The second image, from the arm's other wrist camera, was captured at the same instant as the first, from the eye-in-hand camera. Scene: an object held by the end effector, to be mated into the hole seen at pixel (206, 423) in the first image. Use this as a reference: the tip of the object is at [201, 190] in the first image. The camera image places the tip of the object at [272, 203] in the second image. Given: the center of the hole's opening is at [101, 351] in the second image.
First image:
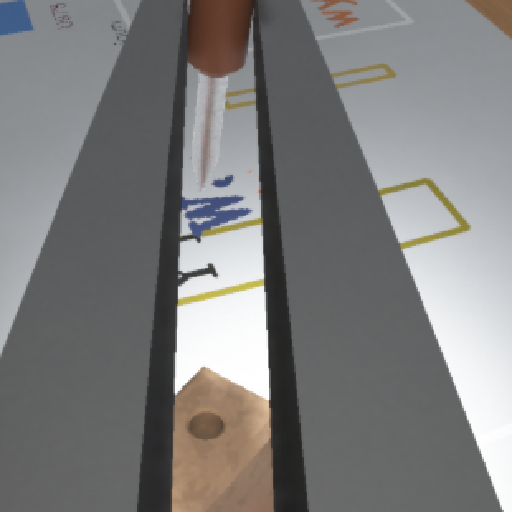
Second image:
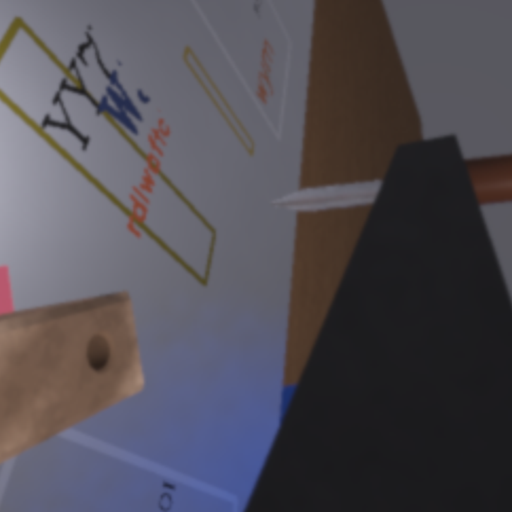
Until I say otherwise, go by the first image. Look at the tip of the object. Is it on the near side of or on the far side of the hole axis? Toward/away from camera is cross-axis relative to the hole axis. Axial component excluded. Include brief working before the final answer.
The first image: tip at [201, 190], hole at [206, 423]
The second image: tip at [272, 203], hole at [101, 351]
Let g be the gap along the axis, d the offset away from the first image's camera, and s the offset to the right in the first image
s ≈ 0.1 mm
In the first image it looks 41.3 mm out along the axis: 0.6 g + 0.8 d = 41.3
In the second image it looks -24.5 mm across the axis (down is positive): -0.71 d + 0.71 s = -24.5
Solving: g = 22.7 mm, d = 34.6 mm
So: Far side

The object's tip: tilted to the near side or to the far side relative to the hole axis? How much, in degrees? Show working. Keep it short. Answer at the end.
If it were straight, the object would be seen about 51° from end-on
It's seen about 52° from end-on
Its rear end leans 52 - 51 = 1° to the far side, so its tip points to the near side
So: 1° to the near side

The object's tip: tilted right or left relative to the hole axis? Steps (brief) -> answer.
Tip at [201, 190]
30 mm back along its center line: [217, 44]
If it were straight, that would be at [198, 43]
The difference has a component of 18.6 px right
At about 6.22 px/mm, that's 18.6 / 6.22 = 3.0 mm
Its rear end leans asin(3.0 / 30) = 6° that way, so its tip points left
So: Left
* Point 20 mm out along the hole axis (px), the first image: [204, 345]
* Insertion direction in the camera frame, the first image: [0.00, 0.87, 0.49]
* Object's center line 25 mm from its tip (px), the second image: [387, 191]
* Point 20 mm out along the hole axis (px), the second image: [212, 332]
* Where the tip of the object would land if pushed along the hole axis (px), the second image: [173, 222]
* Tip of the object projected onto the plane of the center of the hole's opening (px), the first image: [203, 280]

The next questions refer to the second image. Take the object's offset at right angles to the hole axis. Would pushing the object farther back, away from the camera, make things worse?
Yes

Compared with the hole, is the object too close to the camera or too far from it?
Too far
